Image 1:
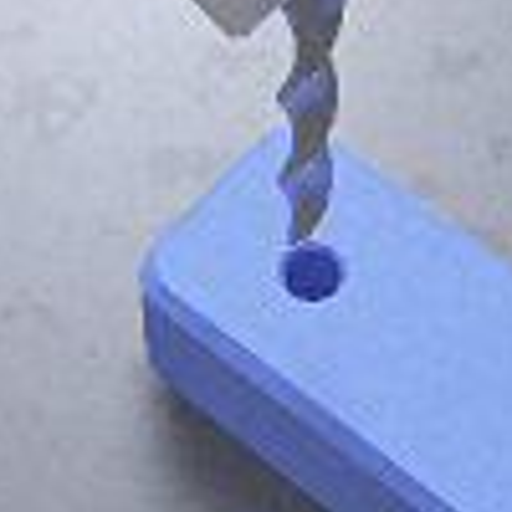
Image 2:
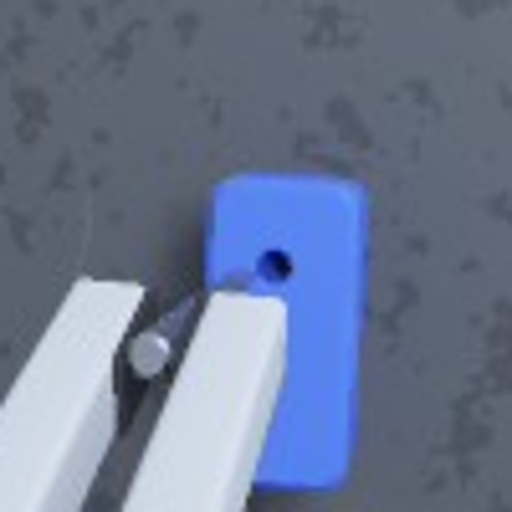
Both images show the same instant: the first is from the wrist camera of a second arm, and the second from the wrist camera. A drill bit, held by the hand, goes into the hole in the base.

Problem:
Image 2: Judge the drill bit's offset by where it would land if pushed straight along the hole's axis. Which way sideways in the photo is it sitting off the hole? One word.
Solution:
left
